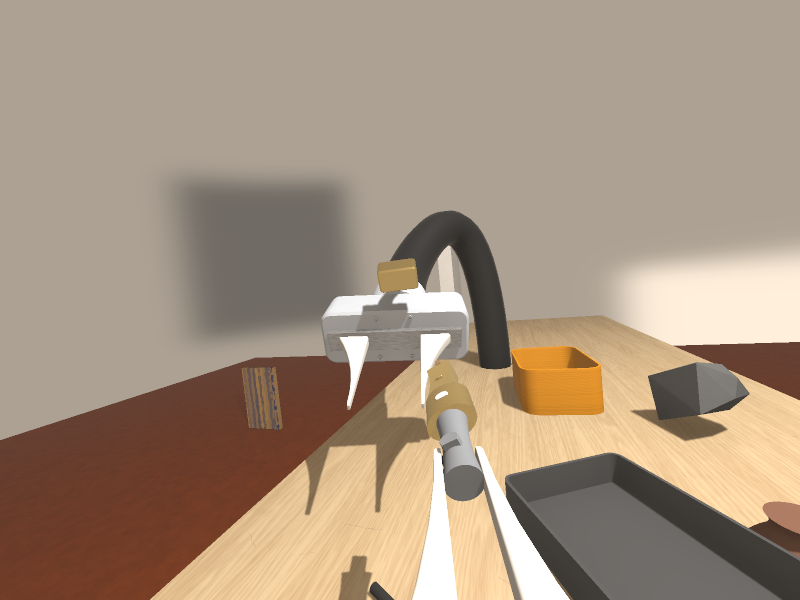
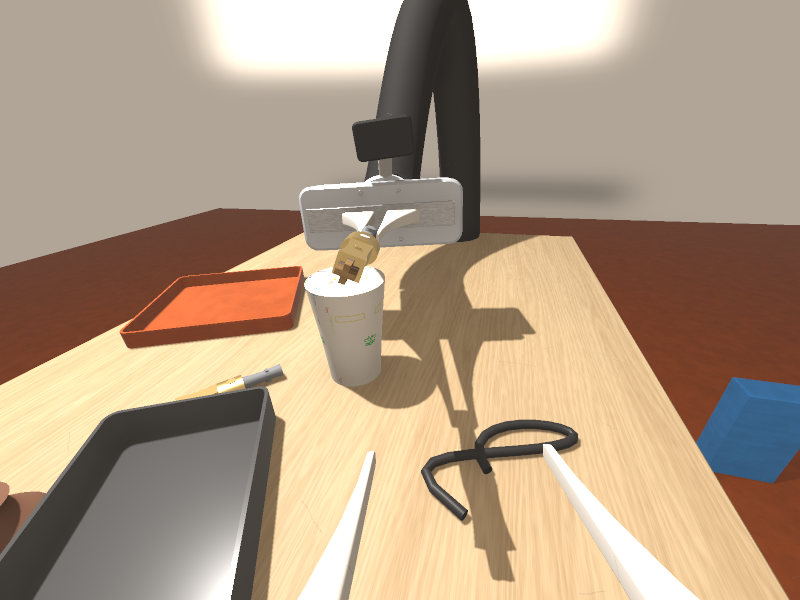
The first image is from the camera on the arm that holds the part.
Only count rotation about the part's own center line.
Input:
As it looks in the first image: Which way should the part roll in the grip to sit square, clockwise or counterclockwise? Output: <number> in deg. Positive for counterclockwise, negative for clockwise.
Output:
-25.1
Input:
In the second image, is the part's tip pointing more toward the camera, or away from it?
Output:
Toward
